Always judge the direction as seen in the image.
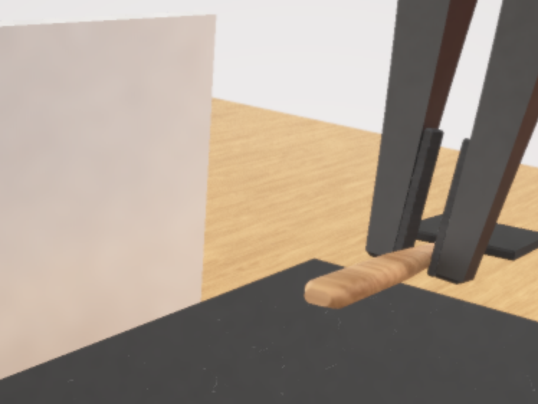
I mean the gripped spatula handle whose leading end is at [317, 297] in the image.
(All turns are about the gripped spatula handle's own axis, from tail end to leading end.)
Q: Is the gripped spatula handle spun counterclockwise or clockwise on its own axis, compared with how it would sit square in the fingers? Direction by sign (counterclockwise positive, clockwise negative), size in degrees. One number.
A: 4
